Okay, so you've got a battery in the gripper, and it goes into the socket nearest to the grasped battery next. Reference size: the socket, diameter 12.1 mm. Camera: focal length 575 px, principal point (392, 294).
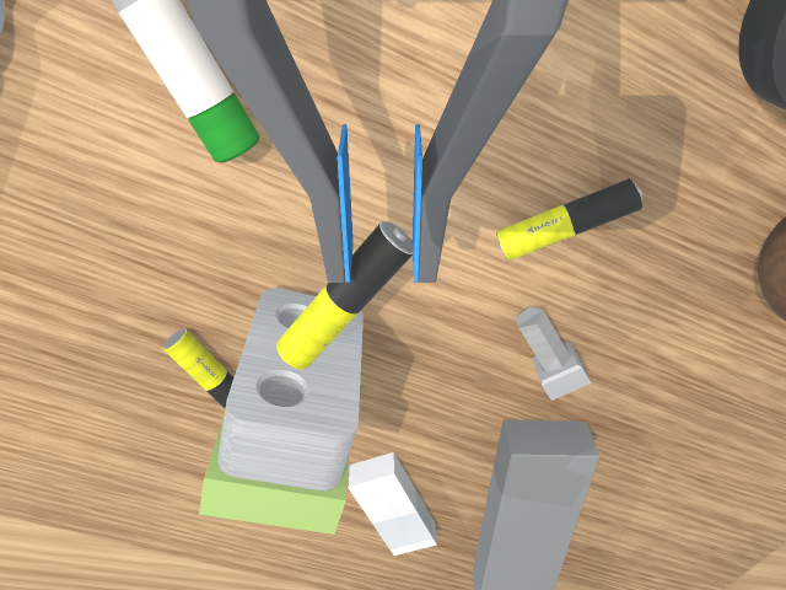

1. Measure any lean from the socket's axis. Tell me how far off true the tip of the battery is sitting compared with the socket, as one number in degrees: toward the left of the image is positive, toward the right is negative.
24°
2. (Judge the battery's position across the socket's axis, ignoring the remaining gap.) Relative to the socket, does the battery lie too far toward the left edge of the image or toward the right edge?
It lies too far toward the right edge.
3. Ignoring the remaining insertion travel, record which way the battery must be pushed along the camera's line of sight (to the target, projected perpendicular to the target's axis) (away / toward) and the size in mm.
Toward, 0.8 mm
